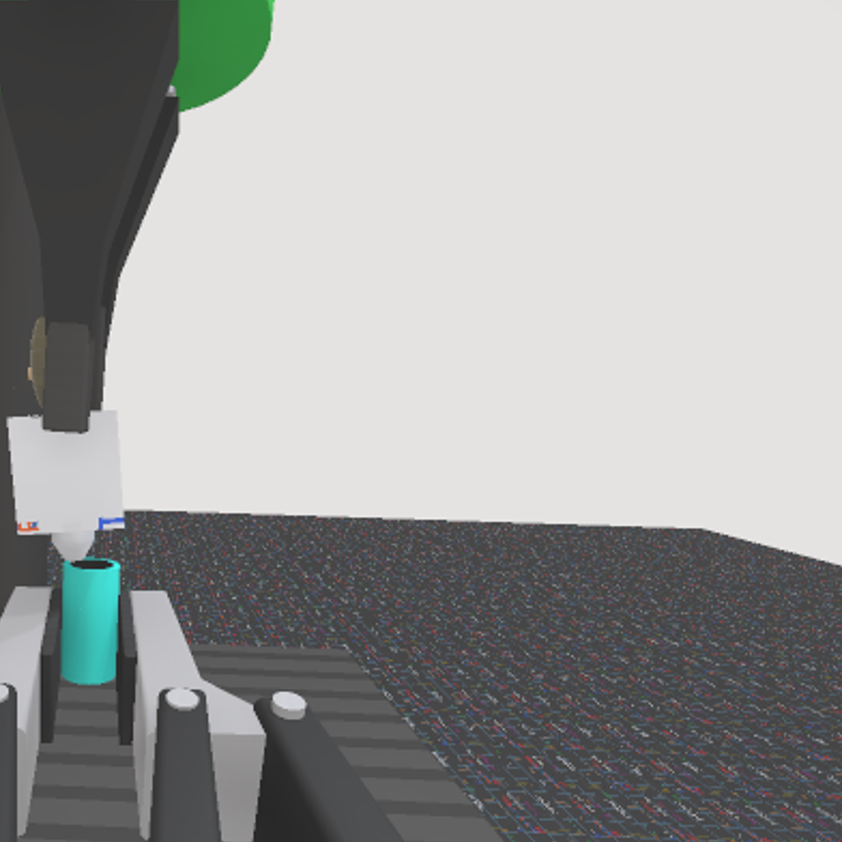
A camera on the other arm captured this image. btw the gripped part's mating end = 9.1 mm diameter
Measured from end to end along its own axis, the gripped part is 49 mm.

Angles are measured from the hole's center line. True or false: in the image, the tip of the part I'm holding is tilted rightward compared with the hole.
True

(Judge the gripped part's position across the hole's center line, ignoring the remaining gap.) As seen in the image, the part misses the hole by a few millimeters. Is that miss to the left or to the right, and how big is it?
To the left, 3.6 mm

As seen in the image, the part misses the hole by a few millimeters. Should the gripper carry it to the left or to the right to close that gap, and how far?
To the right, 3.6 mm

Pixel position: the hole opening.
x=91, y=564

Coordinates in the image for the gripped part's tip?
x=74, y=558

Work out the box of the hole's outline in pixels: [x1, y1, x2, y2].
[69, 559, 113, 569]

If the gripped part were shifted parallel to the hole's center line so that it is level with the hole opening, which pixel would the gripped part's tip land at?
x=74, y=563
